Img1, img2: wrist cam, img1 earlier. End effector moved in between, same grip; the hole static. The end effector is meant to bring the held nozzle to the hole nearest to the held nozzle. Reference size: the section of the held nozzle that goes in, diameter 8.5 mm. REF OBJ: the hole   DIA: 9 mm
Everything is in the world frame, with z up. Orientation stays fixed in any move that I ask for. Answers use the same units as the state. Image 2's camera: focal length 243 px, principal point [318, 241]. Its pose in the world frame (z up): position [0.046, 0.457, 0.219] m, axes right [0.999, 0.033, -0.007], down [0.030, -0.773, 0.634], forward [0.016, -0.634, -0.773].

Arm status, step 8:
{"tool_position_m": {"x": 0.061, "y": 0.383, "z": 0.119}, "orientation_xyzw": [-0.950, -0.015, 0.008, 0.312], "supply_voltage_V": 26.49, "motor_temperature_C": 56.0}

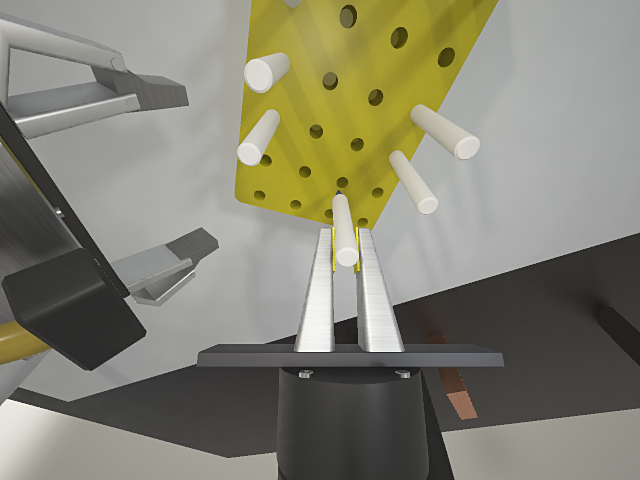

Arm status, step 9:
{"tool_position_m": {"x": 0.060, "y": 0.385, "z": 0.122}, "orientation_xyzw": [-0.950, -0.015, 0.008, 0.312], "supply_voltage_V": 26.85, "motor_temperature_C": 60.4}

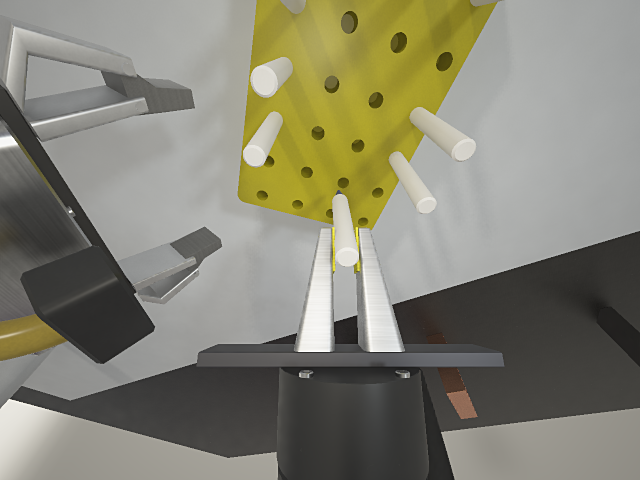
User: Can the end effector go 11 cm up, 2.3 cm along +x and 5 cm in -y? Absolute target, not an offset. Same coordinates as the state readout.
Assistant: {"x": 0.083, "y": 0.335, "z": 0.232}

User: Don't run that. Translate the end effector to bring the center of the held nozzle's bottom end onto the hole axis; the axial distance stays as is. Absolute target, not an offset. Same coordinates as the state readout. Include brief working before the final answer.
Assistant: Now at {"x": 0.060, "y": 0.385, "z": 0.122}
Move by {"x": 0.004, "y": 0.000, "z": 0.000}
x: 0.060 + 0.004 = 0.064
y: 0.385 + 0.000 = 0.385
z: 0.122 + 0.000 = 0.122
Final answer: {"x": 0.064, "y": 0.385, "z": 0.122}
